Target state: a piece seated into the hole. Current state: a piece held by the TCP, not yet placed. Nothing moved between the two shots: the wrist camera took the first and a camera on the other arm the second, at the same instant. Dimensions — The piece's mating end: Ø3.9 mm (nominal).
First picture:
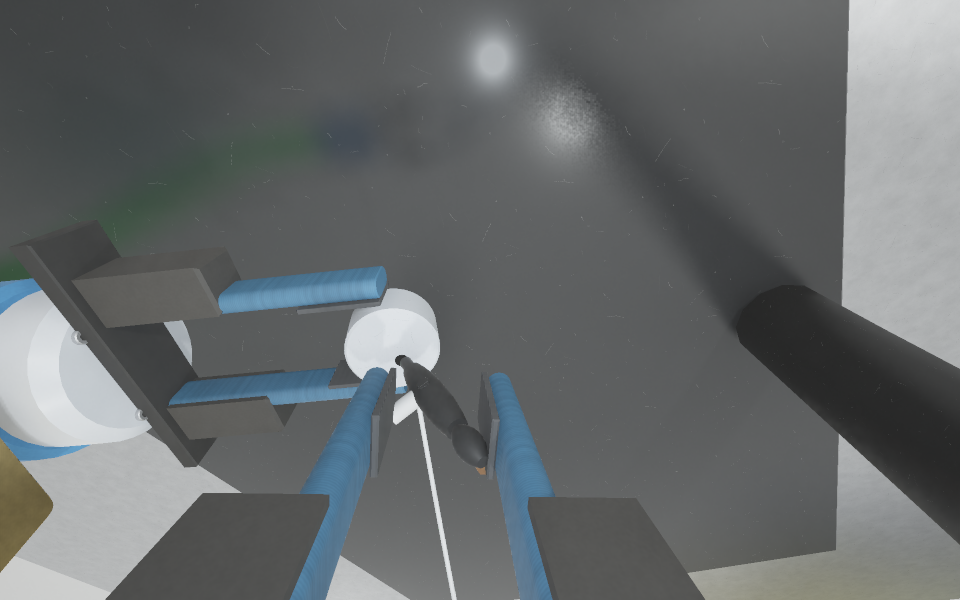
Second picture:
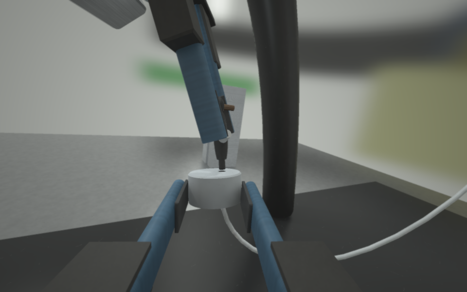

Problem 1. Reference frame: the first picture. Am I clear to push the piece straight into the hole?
Not yet. Tilt the piece's back end 19° to the left and 6° away from the viewer, pivoting on its tip. Move the piece 1.2 mm to the left. Then guide it straight in.
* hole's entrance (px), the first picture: (401, 360)
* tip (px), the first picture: (405, 362)
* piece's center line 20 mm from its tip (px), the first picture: (429, 393)
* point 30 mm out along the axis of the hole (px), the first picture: (402, 427)
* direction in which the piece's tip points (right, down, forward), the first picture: [-0.51, -0.31, 0.80]
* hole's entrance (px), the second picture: (221, 171)
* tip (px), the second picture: (222, 169)
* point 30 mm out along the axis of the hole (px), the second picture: (221, 120)
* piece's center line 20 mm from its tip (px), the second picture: (220, 137)
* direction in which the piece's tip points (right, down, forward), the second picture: [0.07, 0.95, -0.31]
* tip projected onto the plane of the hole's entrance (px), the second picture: (222, 170)
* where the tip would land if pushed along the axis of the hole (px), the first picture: (405, 360)

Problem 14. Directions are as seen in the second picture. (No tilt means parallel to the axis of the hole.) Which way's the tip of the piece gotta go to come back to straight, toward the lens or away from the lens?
Away

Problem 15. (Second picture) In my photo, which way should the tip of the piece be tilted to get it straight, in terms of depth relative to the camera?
Away from the camera
